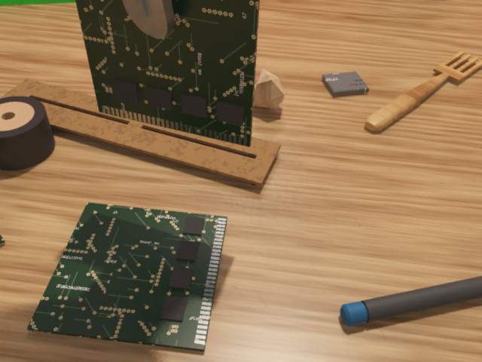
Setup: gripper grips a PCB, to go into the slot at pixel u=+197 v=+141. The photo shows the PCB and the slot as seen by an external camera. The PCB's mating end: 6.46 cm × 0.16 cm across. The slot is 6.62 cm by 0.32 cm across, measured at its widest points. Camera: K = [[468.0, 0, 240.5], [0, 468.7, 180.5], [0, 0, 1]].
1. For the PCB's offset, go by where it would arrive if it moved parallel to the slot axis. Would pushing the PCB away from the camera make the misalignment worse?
No
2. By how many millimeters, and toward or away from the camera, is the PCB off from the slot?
44 mm toward the camera.
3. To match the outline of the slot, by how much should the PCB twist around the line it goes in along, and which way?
Clockwise, 2°.
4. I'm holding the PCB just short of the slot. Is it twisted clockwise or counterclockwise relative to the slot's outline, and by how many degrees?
Counterclockwise, 2 degrees.
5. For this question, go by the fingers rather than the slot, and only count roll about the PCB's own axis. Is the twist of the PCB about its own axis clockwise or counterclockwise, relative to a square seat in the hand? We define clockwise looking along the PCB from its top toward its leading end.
Counterclockwise
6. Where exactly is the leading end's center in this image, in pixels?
[172, 128]
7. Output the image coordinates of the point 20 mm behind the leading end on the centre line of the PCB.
[168, 84]
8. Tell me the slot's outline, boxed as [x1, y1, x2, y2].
[140, 124, 257, 158]
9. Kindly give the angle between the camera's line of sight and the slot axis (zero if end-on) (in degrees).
51
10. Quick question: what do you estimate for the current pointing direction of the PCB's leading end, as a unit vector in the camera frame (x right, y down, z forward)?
[-0.03, 0.73, 0.69]
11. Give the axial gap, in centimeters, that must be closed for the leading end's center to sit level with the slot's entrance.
4.3 cm
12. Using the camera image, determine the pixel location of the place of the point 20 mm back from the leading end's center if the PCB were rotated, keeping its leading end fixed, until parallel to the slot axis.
[168, 84]
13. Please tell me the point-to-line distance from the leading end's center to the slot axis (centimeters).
4.6
